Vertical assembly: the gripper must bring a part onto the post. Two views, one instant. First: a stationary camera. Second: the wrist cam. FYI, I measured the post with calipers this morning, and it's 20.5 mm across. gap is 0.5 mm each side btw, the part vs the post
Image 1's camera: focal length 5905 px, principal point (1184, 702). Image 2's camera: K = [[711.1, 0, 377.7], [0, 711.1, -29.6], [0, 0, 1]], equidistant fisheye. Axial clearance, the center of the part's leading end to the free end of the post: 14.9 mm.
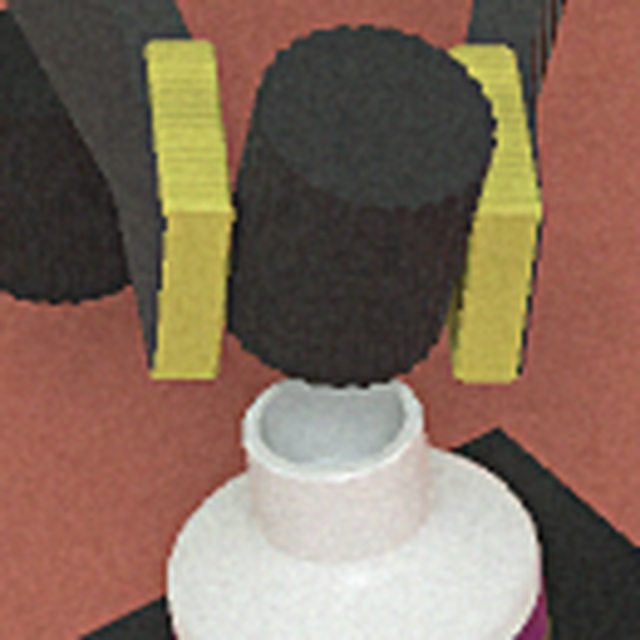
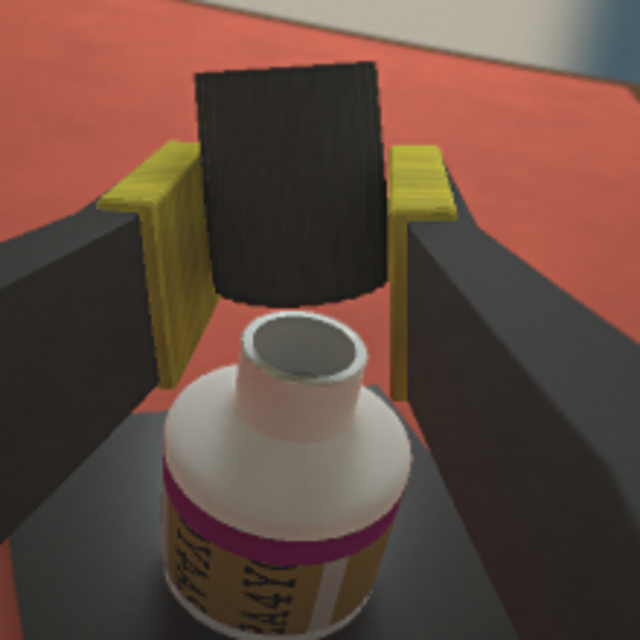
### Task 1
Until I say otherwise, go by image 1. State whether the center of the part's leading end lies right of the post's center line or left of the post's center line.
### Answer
right

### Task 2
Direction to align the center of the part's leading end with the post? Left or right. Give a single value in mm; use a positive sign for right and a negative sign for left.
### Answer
-1.7

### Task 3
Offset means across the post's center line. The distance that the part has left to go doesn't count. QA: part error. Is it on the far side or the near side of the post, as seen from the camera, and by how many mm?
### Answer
Far side, 3.7 mm

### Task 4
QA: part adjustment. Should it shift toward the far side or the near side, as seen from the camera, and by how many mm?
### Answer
Near side, 3.7 mm

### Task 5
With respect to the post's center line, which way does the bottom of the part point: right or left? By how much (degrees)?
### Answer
left, 14°

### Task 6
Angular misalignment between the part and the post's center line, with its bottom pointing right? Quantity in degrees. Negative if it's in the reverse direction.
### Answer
-14

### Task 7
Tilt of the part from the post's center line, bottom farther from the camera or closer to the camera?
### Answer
farther

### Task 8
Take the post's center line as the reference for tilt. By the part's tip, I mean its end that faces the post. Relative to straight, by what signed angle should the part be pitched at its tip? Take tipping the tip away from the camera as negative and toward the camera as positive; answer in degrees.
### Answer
+14°

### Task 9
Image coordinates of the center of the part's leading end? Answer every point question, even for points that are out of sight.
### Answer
(329, 297)

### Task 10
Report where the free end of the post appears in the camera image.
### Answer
(331, 420)

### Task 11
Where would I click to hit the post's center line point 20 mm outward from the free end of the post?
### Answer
(312, 283)

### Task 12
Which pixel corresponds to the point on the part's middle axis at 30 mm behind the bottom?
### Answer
(374, 125)

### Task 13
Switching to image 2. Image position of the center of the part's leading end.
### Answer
(303, 279)

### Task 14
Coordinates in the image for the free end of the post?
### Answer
(304, 345)

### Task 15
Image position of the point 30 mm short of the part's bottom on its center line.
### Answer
(286, 78)

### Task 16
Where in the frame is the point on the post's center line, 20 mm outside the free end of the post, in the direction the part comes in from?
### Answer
(322, 240)

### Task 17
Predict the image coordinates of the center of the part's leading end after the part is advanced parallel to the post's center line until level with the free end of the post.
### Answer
(291, 356)

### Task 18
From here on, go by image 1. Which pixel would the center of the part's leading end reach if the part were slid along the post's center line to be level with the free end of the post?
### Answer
(344, 398)

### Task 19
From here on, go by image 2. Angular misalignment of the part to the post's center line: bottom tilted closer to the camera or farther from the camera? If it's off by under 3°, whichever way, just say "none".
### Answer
closer

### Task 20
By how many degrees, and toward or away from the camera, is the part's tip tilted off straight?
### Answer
14 degrees, toward the camera.

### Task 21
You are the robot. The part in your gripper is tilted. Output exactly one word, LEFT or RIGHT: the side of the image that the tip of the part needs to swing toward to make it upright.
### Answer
LEFT

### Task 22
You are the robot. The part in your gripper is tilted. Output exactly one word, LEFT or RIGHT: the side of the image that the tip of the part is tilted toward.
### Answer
RIGHT
